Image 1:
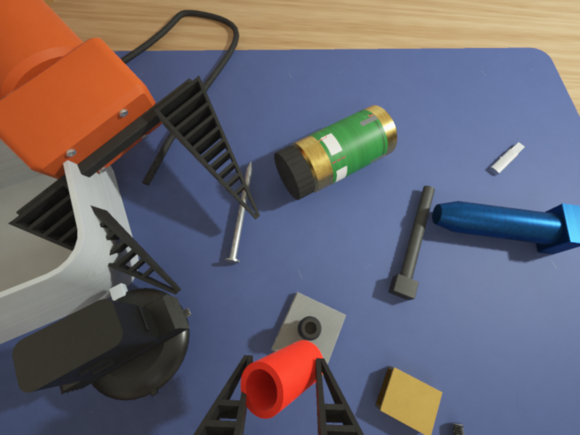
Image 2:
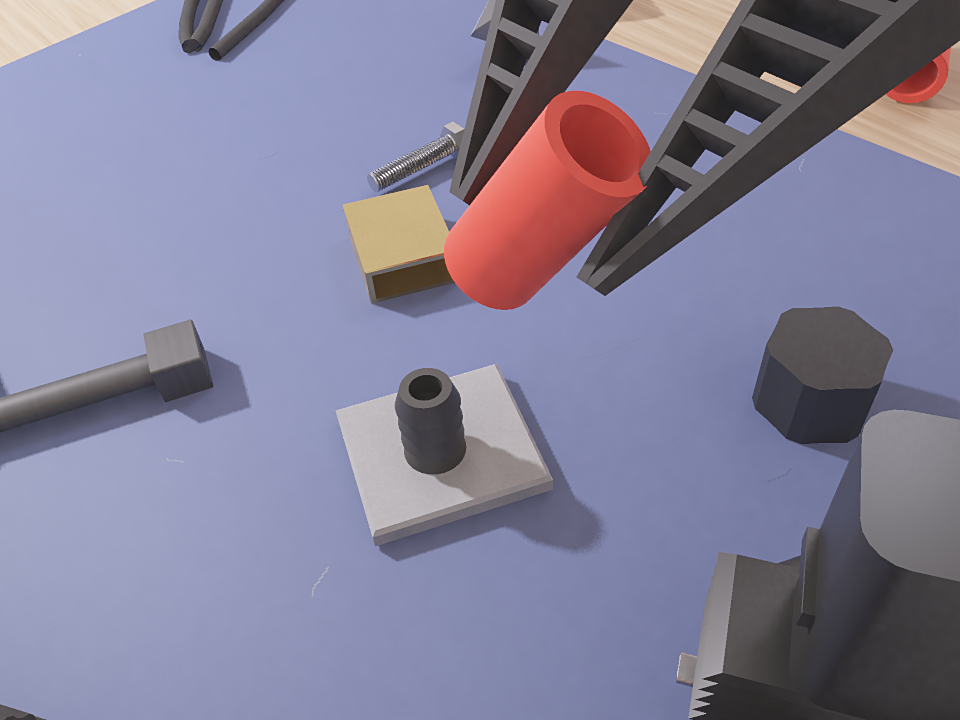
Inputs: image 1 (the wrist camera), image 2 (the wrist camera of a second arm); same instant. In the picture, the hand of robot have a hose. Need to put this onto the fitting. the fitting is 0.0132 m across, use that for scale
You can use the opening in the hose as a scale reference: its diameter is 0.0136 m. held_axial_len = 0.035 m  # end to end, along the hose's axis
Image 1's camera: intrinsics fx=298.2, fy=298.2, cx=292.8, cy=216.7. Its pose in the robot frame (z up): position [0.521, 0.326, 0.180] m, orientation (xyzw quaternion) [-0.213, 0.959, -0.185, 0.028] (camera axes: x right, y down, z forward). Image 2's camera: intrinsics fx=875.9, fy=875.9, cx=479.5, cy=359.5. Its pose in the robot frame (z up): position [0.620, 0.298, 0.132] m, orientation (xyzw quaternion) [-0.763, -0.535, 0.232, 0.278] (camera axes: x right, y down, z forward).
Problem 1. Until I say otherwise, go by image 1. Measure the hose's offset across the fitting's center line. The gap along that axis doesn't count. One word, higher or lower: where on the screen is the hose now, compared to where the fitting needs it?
lower
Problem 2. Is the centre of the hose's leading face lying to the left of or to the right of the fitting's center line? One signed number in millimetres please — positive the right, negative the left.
-4.7
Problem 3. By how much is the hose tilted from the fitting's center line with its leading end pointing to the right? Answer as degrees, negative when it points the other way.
30.3
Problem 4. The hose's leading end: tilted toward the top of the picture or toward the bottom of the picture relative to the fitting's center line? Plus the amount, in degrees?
11.1° up
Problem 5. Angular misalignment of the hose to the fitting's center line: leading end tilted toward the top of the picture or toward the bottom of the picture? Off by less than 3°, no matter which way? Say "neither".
up
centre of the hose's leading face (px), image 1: x=305, y=361
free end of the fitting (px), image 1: x=310, y=328
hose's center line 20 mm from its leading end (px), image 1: x=283, y=375
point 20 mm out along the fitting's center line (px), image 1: x=313, y=327
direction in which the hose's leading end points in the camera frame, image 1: [0.48, 0.14, 0.87]
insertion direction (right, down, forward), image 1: [-0.02, 0.37, 0.93]
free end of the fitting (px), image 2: x=425, y=387
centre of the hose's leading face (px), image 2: x=491, y=264
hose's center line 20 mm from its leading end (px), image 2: x=547, y=201
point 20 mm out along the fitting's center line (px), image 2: x=413, y=314
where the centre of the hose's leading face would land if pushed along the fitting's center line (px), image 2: x=497, y=358
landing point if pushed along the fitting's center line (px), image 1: x=302, y=357
